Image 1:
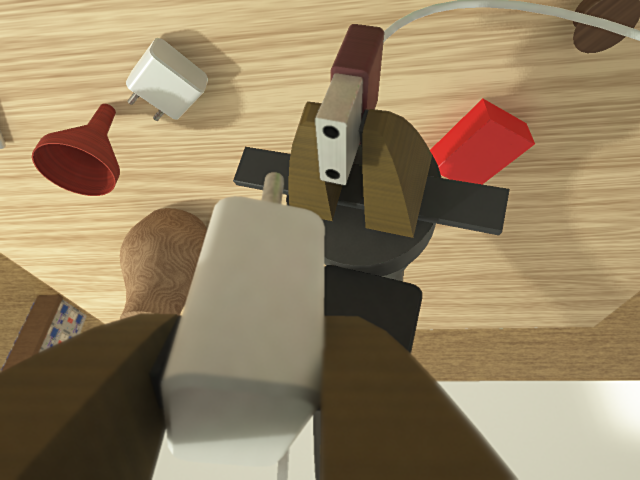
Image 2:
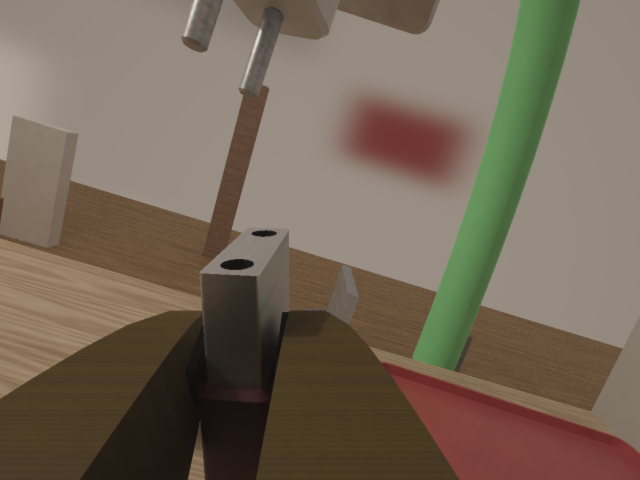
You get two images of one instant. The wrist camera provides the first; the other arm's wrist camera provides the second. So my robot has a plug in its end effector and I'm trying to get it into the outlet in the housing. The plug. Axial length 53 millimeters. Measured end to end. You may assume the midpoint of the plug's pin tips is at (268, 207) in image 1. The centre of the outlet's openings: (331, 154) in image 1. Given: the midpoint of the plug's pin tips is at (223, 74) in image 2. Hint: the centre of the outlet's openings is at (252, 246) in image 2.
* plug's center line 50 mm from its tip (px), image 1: (236, 416)
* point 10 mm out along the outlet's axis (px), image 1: (322, 179)
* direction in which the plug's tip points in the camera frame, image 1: [0.01, -0.73, 0.68]
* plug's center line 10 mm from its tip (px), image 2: (240, 22)
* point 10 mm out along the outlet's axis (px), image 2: (250, 191)
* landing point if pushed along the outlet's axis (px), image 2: (230, 229)
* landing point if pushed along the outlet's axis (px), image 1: (305, 122)
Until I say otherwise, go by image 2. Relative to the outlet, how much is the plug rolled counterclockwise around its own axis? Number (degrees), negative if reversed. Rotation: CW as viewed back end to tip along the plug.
-16
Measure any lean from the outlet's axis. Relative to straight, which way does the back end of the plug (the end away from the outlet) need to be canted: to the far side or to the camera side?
Camera side
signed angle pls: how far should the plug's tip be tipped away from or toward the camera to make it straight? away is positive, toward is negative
+9°
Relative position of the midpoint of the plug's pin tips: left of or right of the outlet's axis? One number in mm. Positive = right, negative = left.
-4.0
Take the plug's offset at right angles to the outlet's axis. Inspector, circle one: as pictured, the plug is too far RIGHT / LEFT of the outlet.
Left
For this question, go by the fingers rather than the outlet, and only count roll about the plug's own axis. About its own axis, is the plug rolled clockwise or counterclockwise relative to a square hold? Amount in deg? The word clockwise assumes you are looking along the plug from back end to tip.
clockwise, 14°
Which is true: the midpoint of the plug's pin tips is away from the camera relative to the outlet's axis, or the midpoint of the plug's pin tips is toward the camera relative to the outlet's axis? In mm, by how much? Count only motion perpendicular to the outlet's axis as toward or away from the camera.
away, 13.0 mm
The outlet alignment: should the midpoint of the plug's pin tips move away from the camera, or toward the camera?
toward
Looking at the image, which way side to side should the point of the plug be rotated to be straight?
Right
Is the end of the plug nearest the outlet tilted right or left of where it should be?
left
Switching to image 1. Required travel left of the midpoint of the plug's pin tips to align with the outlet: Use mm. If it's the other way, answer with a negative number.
-10.7
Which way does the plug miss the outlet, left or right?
left
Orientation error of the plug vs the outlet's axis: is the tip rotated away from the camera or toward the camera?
away
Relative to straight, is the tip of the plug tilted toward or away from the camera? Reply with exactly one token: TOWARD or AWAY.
AWAY
